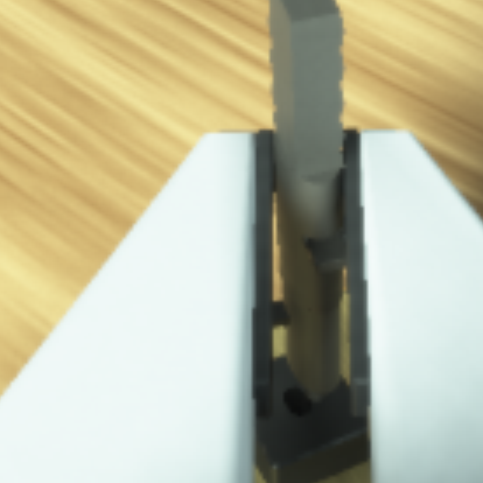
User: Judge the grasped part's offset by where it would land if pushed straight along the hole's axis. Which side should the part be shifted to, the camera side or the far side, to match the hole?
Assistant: The camera side, 0.9 mm.
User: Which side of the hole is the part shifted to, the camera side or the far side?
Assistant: The far side, 0.9 mm.
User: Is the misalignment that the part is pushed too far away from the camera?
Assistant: Yes
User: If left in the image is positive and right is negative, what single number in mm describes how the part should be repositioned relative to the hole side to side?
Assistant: +1.8 mm
